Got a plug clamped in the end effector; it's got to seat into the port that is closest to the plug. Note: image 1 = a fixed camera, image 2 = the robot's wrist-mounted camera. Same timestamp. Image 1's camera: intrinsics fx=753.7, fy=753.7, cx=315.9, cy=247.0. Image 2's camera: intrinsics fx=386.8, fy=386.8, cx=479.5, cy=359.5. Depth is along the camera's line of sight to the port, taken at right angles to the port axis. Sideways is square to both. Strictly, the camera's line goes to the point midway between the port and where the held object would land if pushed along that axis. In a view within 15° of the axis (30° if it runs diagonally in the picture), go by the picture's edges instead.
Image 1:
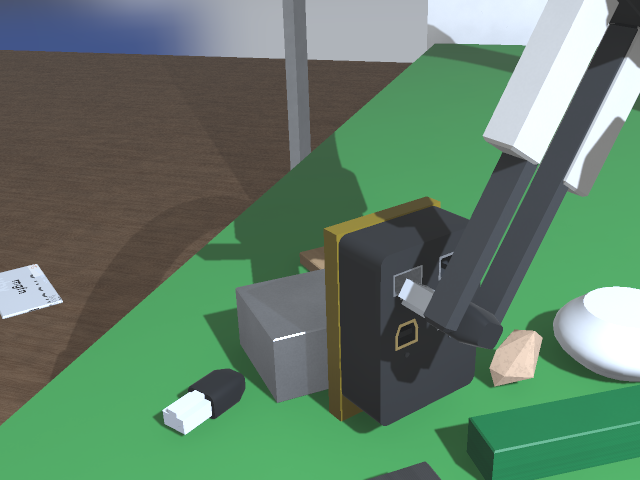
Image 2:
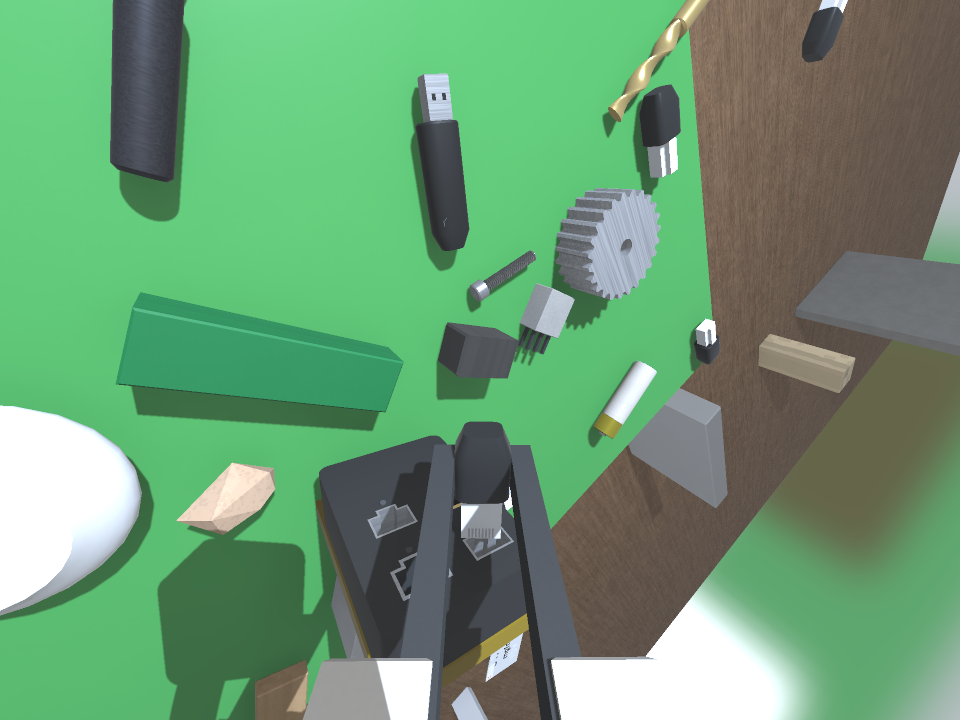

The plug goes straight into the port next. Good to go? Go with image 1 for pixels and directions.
Not yet. Tilt the plug's rear end 2 degrees toward the viewer, pivoting on its tip. Turn it 32 degrees anticlockwise, as seen from its rear end. Shift the plug 2 mm toward the top of the picture and 3 mm toward the viewer. Then push it straight in.
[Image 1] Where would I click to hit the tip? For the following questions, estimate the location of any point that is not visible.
x=412, y=290
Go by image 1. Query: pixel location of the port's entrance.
x=407, y=280
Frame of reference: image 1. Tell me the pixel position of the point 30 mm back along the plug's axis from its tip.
x=477, y=328
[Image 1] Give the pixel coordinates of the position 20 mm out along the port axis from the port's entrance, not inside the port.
x=449, y=302
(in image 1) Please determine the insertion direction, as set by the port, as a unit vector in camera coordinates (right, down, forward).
[-0.58, -0.32, 0.75]
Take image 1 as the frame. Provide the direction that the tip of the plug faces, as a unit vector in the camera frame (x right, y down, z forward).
[-0.60, -0.36, 0.72]
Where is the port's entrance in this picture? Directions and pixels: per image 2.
x=488, y=540
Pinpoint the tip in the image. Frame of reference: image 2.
x=480, y=530
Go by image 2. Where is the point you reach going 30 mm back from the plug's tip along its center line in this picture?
x=482, y=445
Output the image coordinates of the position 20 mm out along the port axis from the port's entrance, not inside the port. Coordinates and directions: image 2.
x=493, y=488
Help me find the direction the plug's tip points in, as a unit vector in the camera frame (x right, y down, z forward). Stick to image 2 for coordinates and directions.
[-0.02, 0.93, 0.37]
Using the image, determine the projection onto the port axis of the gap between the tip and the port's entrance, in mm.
1 mm
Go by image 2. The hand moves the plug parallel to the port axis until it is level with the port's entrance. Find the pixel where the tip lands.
x=480, y=533
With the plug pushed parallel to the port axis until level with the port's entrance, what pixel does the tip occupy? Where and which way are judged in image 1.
x=409, y=289
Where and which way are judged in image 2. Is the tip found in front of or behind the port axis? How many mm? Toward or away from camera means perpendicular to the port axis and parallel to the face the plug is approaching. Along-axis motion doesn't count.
behind, 2 mm
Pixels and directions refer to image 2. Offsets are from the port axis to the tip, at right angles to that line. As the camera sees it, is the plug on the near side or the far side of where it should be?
the far side
